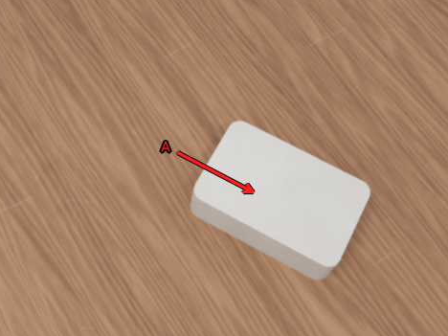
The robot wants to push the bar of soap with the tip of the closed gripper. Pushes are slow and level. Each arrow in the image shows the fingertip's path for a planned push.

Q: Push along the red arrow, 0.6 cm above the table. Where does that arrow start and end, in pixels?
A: From [178, 152] to [252, 191]

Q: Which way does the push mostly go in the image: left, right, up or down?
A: right

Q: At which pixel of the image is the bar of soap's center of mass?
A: [277, 199]

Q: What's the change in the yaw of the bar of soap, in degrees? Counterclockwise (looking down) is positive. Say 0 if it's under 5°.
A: 0
